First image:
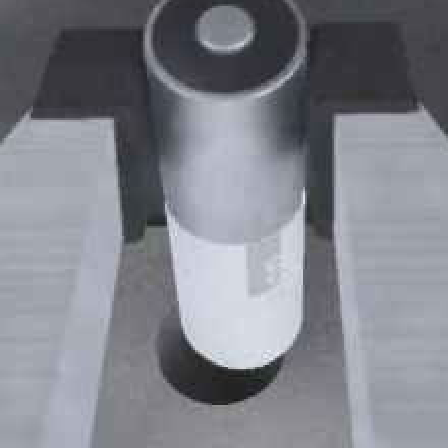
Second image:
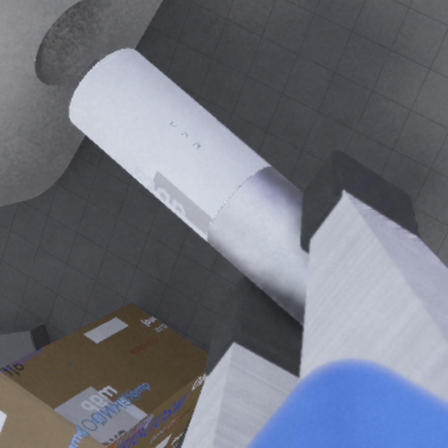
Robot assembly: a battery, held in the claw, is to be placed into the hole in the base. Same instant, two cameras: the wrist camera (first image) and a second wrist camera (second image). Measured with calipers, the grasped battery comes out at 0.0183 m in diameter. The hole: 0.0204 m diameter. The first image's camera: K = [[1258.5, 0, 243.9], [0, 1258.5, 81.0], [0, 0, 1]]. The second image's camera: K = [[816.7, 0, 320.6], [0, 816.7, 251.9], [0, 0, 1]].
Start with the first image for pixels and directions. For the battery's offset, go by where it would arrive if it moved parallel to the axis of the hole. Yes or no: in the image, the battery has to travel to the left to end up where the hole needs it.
Yes
